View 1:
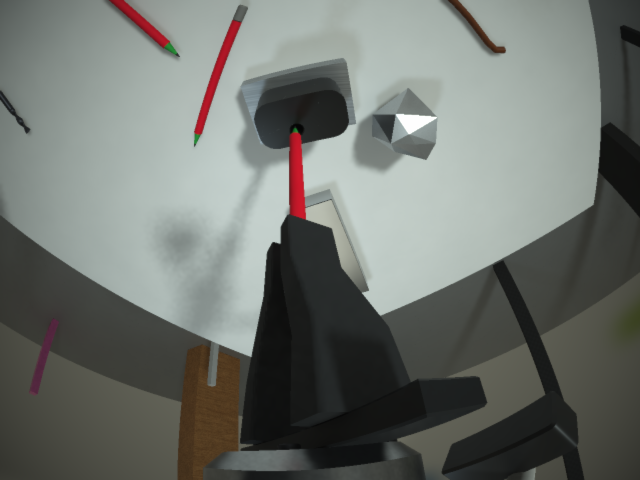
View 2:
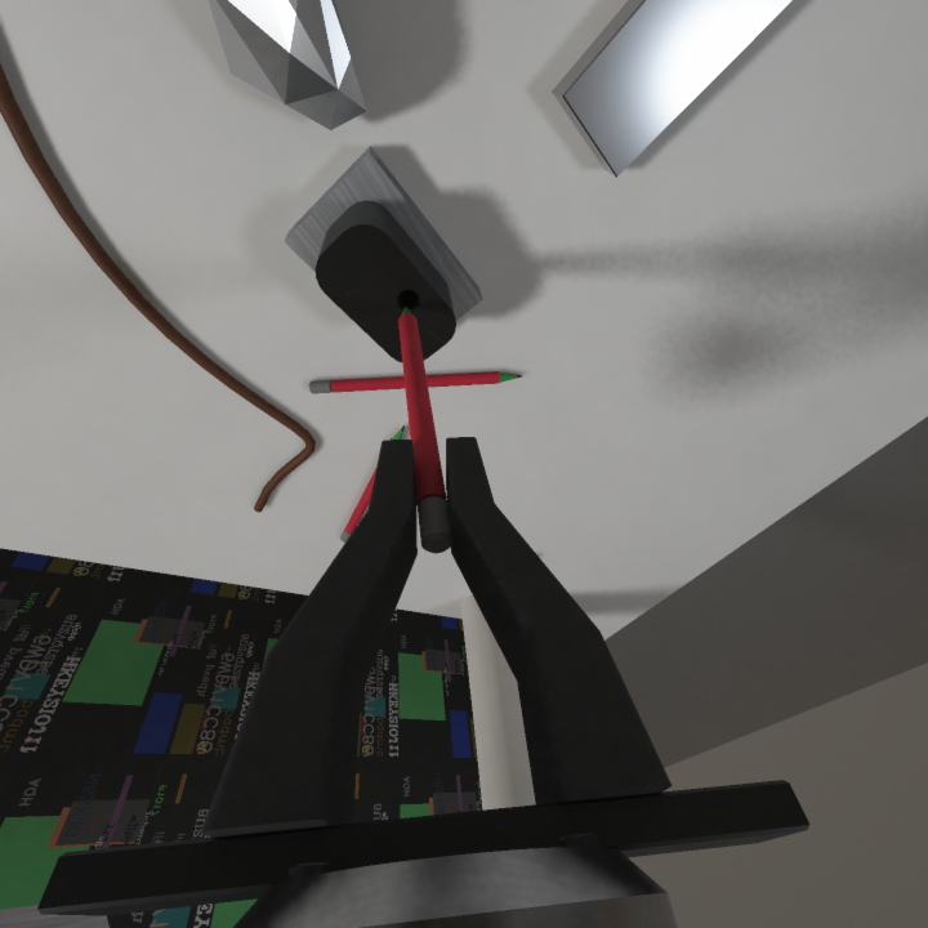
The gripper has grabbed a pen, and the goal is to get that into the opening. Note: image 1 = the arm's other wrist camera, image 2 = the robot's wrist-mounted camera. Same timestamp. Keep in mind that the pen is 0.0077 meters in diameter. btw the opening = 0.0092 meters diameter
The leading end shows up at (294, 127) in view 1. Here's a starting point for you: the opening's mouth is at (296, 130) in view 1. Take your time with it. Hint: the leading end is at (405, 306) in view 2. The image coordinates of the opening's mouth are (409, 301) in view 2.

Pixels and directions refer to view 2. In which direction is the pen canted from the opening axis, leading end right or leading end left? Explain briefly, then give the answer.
Leading end at (405, 306)
50 mm back along its center line: (413, 364)
If it were straight, that would be at (408, 367)
The difference has a component of 4.9 px right
At about 2.76 px/mm, that's 4.9 / 2.76 = 1.8 mm
Its rear end leans asin(1.8 / 50) = 2° that way, so its leading end points left
=> Left
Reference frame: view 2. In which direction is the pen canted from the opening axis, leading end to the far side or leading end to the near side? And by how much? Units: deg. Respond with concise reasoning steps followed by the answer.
Leading end at (405, 306)
50 mm back along its center line: (413, 364)
If it were straight, that would be at (408, 367)
The difference has a component of 1.9 px to the near side
At about 2.4 px/mm, that's 1.9 / 2.4 = 0.8 mm
Its rear end leans asin(0.8 / 50) = 1° that way, so its leading end points to the far side
=> Far side, 1°
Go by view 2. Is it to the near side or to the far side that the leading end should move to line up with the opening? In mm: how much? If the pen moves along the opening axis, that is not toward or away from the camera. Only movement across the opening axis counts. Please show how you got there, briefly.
View 2: leading end at (405, 306), opening at (409, 301)
View 1: leading end at (294, 127), opening at (296, 130)
Let g be the gap along the axis, d the offset away from view 2's camera, and s the offset to the right in view 2
s ≈ -1.6 mm
In view 2 it looks 2.2 mm out along the axis: 0.41 g + 0.91 d + 0.01 s = 2.2
In view 1 it looks -2.2 mm out along the axis: 0.42 g - 0.42 d + 0.8 s = -2.2
Solving: g = 0.2 mm, d = 2.4 mm
=> Near side, 2.4 mm
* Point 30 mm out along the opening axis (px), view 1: (297, 150)
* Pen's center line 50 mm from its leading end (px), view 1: (295, 166)
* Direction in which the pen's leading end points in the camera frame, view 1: [-0.08, -0.75, 0.66]
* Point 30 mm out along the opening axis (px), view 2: (411, 334)
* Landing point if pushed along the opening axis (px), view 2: (405, 306)
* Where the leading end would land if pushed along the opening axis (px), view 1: (294, 127)
